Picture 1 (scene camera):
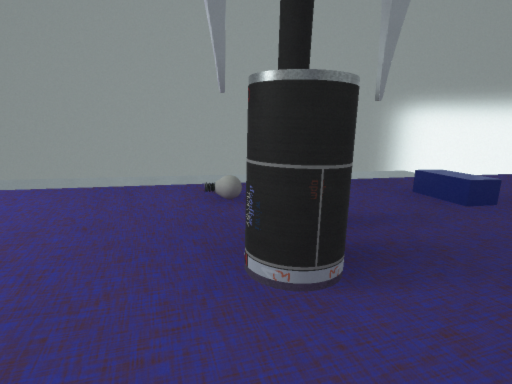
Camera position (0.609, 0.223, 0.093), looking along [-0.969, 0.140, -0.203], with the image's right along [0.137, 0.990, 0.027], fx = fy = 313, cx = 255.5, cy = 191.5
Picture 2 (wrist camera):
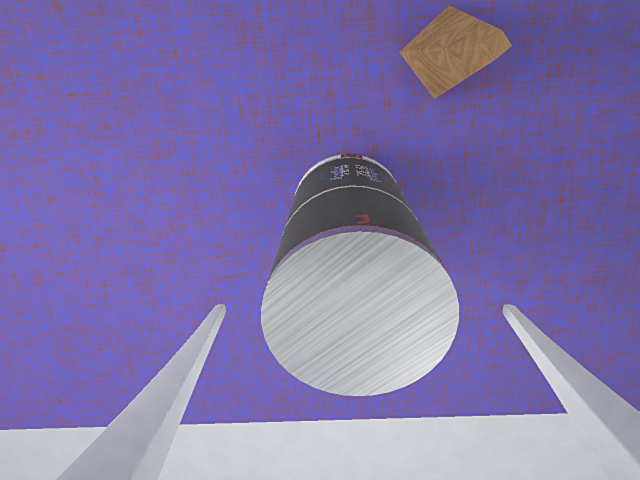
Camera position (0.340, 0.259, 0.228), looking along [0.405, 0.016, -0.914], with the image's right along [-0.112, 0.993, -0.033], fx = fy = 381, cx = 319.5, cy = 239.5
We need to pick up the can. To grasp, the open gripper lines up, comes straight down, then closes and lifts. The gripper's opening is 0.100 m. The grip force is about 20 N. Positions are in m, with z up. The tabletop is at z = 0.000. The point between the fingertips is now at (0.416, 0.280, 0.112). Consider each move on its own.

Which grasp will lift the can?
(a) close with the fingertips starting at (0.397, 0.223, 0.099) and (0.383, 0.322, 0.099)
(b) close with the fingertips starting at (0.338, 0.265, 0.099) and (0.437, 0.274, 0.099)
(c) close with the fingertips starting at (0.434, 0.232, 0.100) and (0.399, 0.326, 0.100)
(c)
